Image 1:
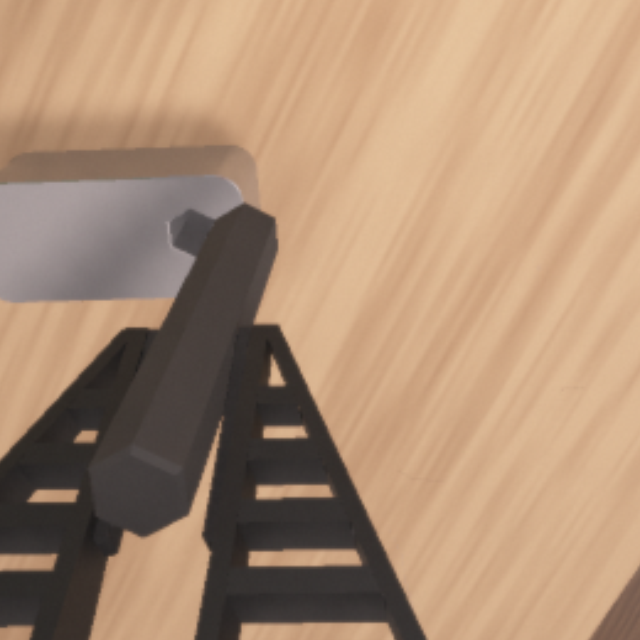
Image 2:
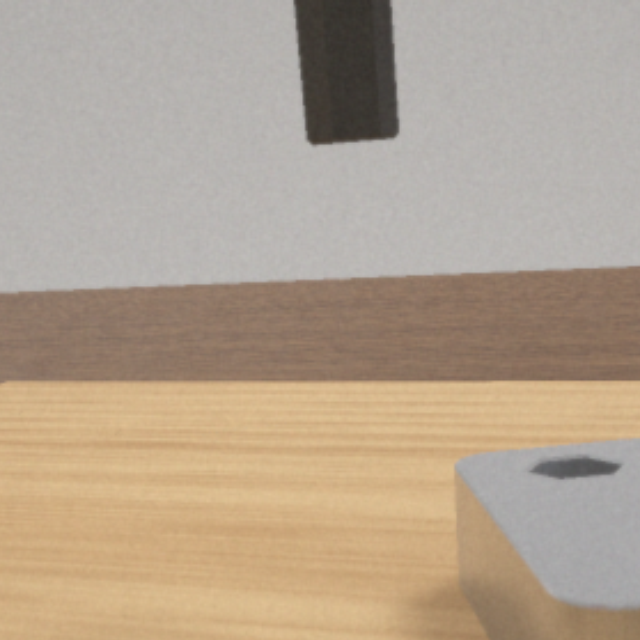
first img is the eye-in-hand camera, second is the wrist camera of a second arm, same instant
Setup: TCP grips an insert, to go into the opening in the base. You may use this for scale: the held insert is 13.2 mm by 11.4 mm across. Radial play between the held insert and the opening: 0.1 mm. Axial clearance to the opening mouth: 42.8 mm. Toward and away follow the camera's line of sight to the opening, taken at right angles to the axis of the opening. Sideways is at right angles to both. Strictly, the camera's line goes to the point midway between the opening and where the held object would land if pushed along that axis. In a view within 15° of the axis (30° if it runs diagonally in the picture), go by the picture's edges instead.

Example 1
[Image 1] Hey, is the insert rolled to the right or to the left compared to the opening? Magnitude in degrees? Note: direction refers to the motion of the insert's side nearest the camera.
0 deg
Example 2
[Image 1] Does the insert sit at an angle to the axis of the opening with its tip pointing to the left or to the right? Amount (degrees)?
1 deg right
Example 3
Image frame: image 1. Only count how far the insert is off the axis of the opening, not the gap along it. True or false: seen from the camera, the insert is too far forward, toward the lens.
True
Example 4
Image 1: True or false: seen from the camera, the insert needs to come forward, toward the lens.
False
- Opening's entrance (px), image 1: (192, 234)
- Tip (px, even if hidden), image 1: (248, 232)
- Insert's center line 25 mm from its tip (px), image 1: (213, 315)
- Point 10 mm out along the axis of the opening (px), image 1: (181, 256)
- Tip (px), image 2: (353, 142)
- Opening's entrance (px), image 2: (574, 465)
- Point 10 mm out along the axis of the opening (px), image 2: (574, 392)
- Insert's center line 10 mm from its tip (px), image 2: (347, 62)
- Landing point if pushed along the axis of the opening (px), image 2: (374, 444)
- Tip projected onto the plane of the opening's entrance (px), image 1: (284, 138)
